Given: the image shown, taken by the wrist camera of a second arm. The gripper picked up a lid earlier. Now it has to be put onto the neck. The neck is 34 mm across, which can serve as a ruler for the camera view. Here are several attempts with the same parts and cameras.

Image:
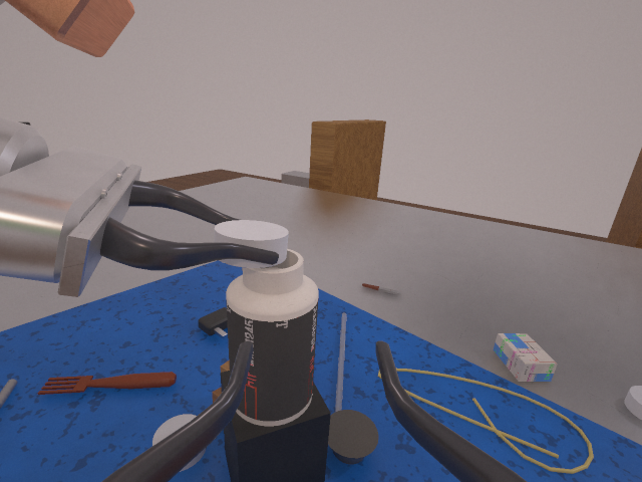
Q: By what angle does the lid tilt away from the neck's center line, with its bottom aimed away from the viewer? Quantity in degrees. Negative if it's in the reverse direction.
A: -4
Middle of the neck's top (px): (273, 258)
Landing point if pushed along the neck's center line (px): (250, 260)

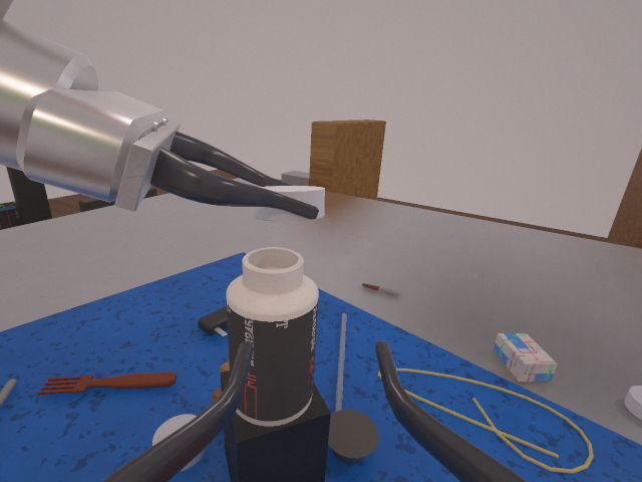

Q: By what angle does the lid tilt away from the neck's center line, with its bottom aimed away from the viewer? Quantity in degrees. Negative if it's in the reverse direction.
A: -9
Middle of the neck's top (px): (273, 258)
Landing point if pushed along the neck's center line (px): (287, 257)

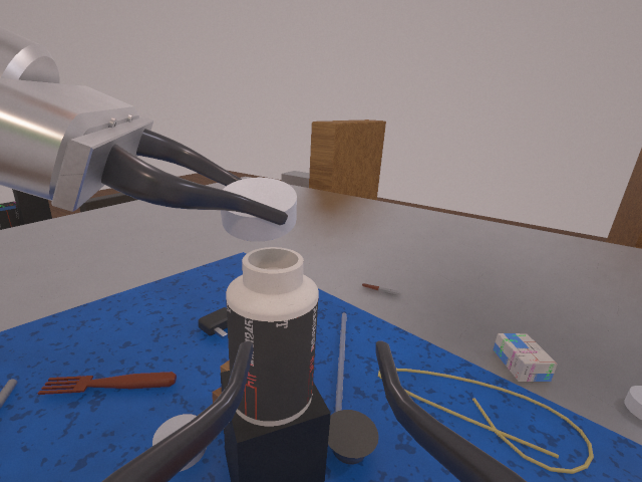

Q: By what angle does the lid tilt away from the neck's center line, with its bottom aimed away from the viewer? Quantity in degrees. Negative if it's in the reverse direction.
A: 16
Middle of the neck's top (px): (273, 258)
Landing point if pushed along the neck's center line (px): (259, 259)

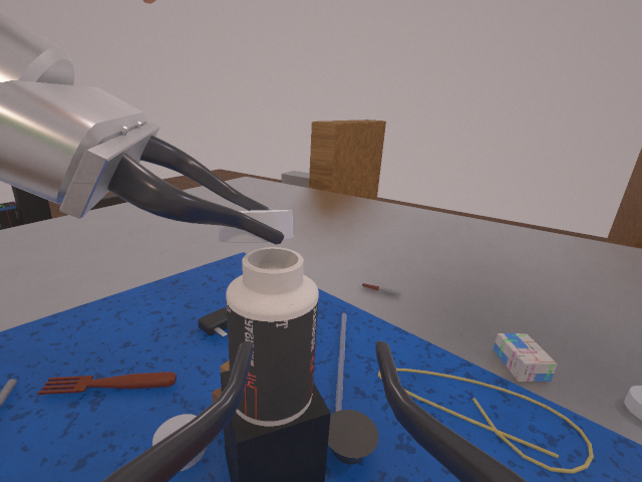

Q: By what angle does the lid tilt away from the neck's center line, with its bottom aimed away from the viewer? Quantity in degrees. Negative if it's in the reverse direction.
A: -15
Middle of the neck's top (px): (273, 258)
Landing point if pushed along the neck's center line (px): (256, 262)

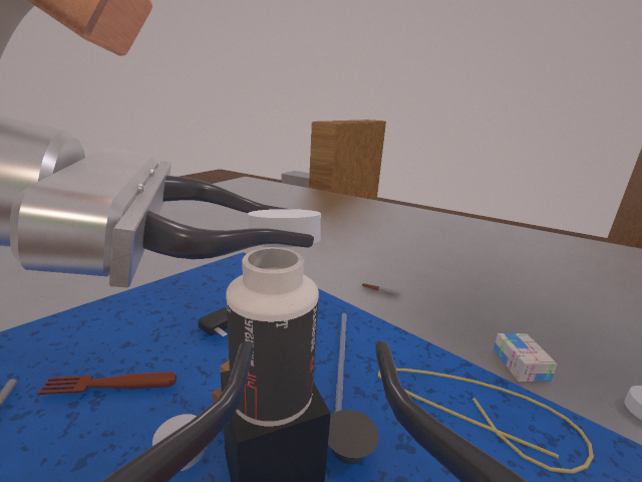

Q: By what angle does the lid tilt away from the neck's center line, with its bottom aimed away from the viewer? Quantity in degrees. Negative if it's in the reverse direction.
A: -10
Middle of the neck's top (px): (273, 258)
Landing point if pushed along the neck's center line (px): (284, 260)

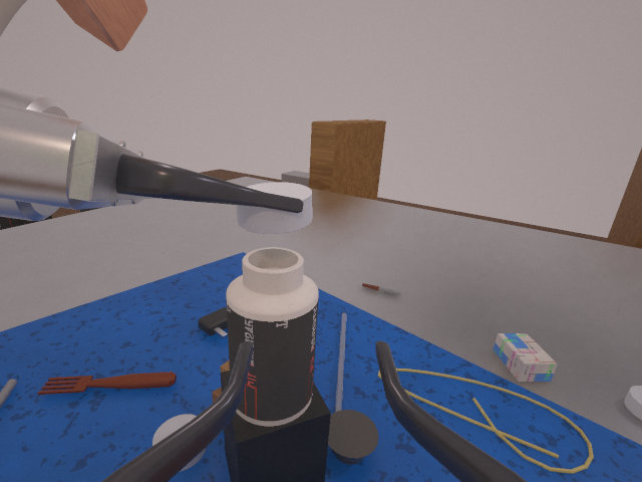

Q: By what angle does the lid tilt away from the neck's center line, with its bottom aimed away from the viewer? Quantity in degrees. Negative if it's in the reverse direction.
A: 3
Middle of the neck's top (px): (273, 258)
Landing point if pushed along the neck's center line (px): (274, 261)
